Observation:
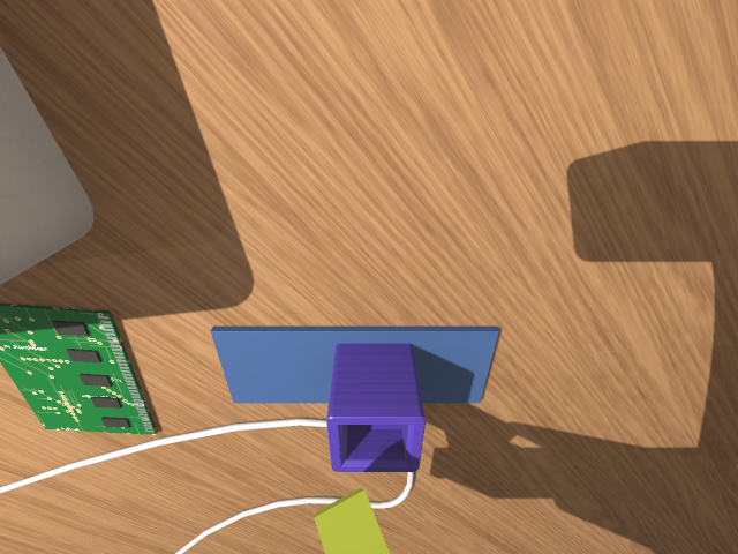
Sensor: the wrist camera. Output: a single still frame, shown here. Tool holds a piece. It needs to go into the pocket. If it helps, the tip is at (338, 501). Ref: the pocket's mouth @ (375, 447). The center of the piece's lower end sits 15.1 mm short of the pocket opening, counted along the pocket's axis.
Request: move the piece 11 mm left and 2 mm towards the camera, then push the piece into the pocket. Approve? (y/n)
No. That move goes the wrong way. Swing the piece's rear end 26.1° left and 22.9° towards the camera, pivoting on its tip. Shift the piece 11 mm right and 2 mm towards the camera. Then guide it straight in.
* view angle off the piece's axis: 87.3°
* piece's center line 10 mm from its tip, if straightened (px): (335, 542)
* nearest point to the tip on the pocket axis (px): (376, 497)
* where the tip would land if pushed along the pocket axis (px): (341, 450)
